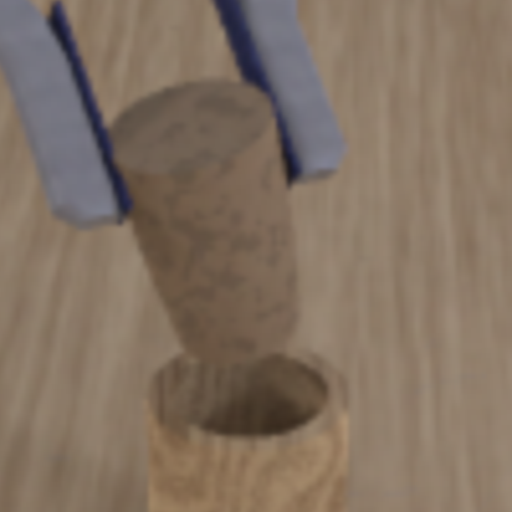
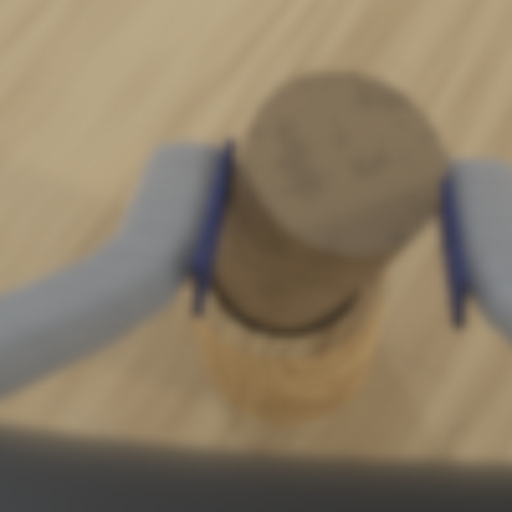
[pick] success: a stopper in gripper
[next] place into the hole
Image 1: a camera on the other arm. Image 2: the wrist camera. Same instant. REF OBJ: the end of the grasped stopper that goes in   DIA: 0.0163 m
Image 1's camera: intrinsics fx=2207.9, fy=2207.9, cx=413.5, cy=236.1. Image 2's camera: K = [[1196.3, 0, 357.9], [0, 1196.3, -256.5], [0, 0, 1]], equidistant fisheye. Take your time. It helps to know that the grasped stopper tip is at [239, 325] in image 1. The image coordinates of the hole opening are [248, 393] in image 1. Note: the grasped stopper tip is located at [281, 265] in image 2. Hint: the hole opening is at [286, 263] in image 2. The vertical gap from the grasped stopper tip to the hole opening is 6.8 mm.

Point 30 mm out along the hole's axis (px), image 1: [251, 144]
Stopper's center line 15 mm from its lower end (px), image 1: [211, 212]
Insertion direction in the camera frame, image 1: [-0.05, 0.88, 0.48]
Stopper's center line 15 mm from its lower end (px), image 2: [317, 209]
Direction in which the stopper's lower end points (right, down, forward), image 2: [-0.27, 0.70, 0.67]
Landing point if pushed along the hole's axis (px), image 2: [282, 288]
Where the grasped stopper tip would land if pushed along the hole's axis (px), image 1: [238, 379]
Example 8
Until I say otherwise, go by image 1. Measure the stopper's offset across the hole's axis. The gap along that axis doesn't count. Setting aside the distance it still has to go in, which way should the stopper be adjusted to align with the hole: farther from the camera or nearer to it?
Nearer
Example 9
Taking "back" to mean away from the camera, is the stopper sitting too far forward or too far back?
too far back
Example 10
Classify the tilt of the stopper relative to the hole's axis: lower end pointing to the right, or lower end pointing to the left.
Right
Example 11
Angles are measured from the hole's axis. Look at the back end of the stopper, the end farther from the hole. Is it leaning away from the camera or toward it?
Toward it
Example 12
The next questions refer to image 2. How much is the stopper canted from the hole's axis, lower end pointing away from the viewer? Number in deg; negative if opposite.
1
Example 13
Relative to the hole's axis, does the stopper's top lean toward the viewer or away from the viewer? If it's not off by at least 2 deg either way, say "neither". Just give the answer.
neither
